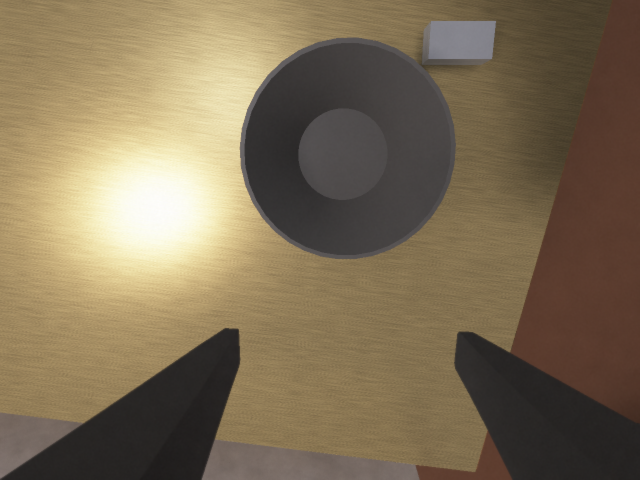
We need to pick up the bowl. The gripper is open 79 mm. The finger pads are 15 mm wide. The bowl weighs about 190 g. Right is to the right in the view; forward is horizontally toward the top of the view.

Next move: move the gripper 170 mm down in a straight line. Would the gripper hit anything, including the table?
Yes
